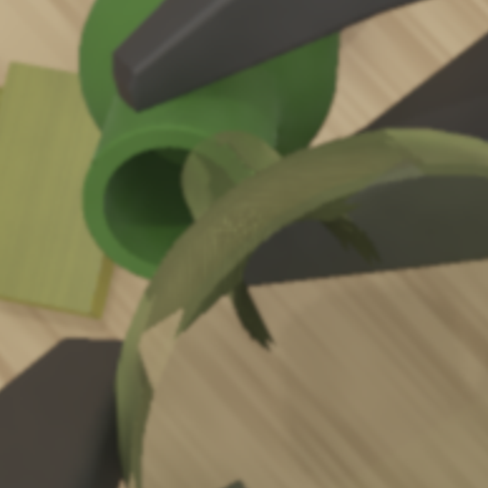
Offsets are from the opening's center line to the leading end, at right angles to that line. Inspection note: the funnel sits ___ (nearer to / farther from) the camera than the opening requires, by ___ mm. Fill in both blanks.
Nearer to, 8.4 mm
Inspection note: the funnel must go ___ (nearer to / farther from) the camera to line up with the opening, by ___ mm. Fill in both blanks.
Farther from, 8.4 mm
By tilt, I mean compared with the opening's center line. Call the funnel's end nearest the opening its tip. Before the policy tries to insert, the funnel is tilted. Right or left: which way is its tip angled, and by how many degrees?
Left, 13 degrees
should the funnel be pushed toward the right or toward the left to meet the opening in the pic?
toward the left
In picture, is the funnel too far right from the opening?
Yes
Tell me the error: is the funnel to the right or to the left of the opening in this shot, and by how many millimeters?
To the right, 6.1 millimeters
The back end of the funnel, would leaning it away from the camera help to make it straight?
Yes
